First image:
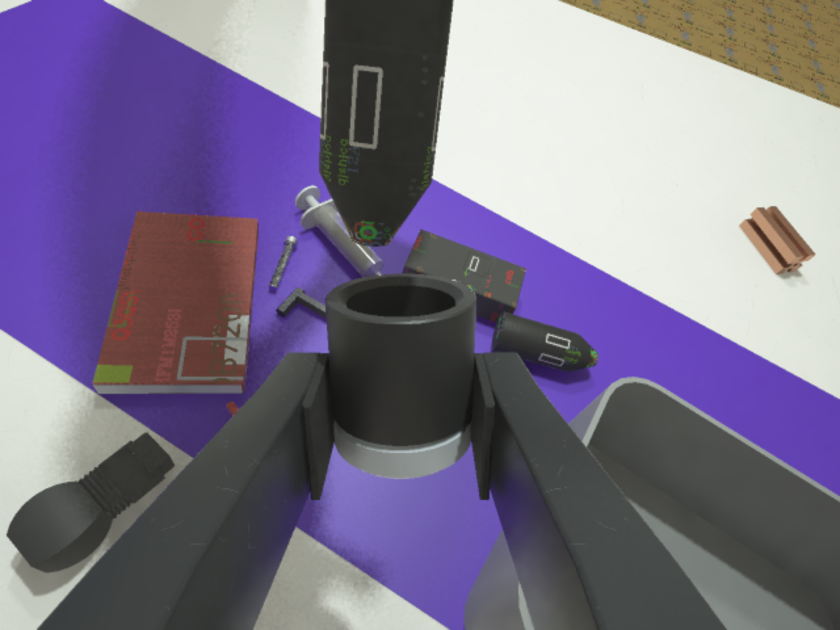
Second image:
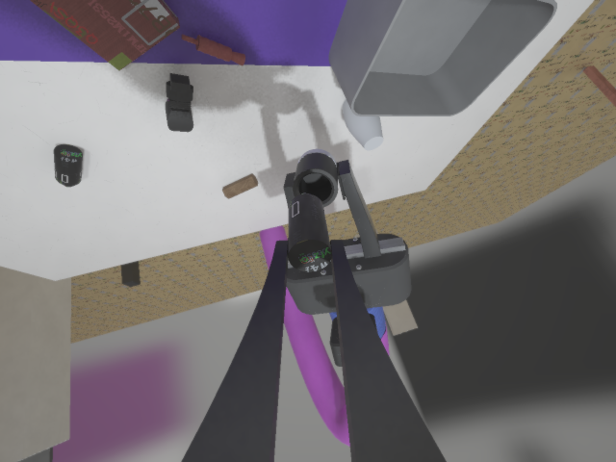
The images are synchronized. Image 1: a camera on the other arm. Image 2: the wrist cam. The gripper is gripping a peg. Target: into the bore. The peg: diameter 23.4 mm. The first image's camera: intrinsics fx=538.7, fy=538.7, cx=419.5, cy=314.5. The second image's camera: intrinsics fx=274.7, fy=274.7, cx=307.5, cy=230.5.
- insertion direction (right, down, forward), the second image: [0.07, -0.61, 0.79]
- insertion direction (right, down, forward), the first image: [0.00, 0.93, 0.36]
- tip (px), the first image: (370, 241)
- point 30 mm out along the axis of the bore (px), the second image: (313, 212)
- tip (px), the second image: (304, 198)
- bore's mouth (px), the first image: (400, 294)

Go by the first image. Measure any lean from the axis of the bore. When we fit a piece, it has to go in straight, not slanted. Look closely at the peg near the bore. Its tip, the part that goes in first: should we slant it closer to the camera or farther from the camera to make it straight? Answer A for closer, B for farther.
A

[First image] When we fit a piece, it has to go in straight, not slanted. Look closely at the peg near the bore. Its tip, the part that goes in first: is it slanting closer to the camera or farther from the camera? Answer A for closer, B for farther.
B
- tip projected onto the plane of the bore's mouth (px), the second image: (306, 189)

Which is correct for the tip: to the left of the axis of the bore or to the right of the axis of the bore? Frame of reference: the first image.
left

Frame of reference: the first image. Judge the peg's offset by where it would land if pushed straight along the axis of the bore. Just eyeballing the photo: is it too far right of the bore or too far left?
It's too far left.
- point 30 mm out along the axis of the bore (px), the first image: (398, 153)

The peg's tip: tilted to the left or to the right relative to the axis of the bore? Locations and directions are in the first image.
left

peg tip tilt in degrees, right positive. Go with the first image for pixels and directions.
-6

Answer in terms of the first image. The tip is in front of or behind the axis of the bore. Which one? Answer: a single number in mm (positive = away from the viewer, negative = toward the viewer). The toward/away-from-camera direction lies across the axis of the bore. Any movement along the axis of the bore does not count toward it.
2.0

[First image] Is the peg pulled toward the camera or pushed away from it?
pushed
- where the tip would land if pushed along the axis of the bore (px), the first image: (372, 292)
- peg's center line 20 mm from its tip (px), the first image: (378, 145)
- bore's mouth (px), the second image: (315, 189)
